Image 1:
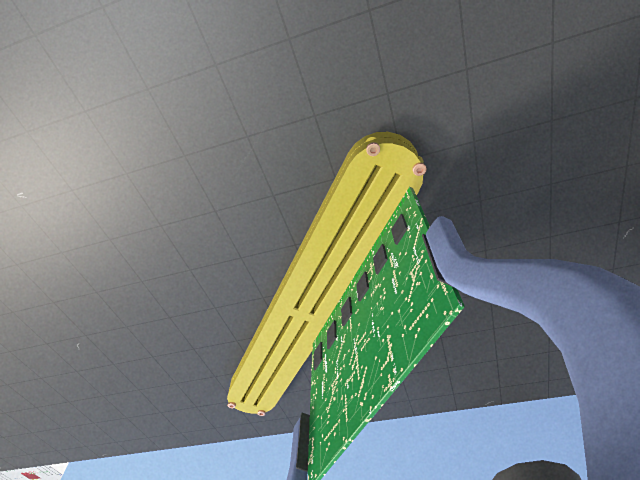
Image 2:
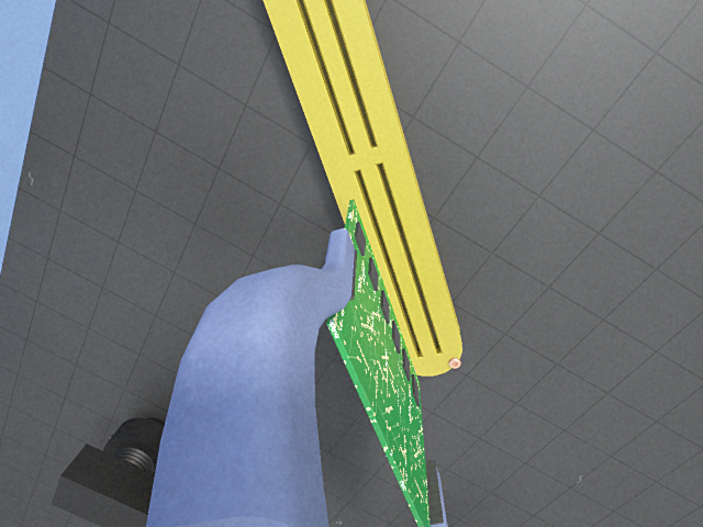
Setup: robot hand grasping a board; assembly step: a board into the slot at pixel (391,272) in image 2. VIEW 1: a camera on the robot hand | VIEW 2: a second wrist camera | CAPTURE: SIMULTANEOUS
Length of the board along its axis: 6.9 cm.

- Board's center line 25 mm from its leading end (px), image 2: (388, 344)
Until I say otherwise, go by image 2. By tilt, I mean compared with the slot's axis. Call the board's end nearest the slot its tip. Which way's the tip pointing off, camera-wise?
Toward the camera.
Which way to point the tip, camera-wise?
Away from the camera.
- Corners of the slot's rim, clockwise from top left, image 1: (393, 177), (398, 179), (315, 313), (311, 311)
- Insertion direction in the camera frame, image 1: [0.04, -0.61, 0.79]
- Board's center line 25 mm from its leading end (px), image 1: (360, 313)
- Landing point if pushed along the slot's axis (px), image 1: (355, 249)
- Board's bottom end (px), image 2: (388, 301)
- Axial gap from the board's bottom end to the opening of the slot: 18 mm
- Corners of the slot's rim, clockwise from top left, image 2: (355, 176), (361, 174), (421, 354), (416, 355)
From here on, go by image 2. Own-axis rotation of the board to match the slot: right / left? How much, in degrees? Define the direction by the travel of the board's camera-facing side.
1° left
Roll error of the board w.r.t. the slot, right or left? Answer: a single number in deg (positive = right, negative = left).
1
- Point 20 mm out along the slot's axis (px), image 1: (350, 283)
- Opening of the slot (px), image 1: (349, 253)
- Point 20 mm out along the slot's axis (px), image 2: (388, 296)
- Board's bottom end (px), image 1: (356, 274)
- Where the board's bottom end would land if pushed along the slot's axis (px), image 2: (390, 280)
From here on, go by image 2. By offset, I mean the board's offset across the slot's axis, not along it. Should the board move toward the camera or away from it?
toward
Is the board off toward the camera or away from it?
away
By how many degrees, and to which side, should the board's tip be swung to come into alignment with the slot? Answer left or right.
3 degrees, right
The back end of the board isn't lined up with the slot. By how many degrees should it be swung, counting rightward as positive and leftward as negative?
-3°
